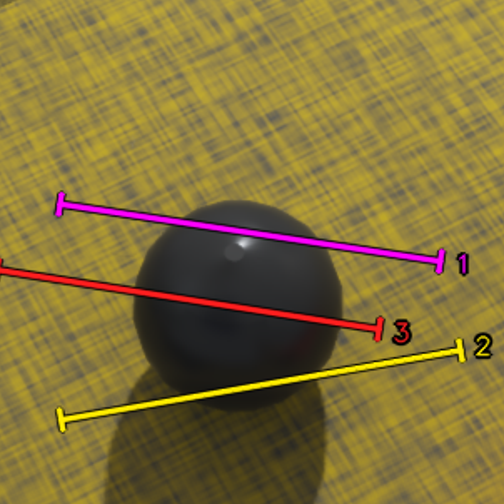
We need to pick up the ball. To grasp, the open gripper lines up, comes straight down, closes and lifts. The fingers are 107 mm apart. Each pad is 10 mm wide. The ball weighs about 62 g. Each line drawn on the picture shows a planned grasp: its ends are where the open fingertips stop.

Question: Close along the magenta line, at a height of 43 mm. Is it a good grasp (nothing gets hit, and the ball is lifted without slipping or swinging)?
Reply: No
